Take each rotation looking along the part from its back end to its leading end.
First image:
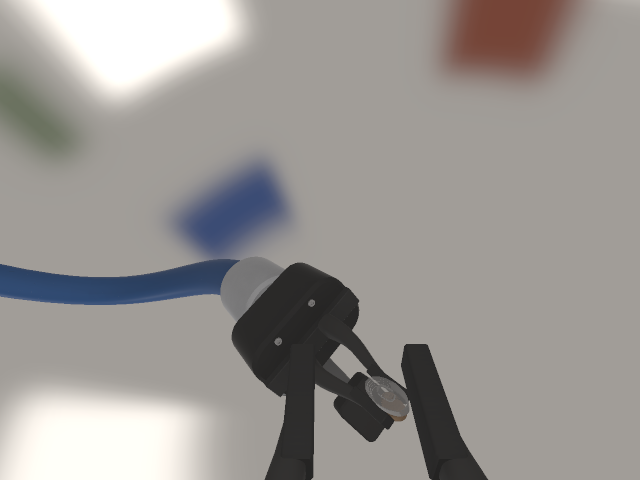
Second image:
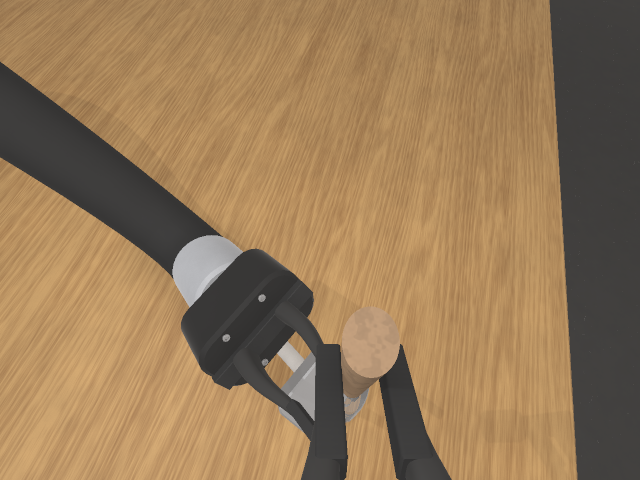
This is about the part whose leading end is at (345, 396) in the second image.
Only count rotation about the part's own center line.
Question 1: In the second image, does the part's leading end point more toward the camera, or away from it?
away
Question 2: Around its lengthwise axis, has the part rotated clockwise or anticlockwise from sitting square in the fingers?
clockwise
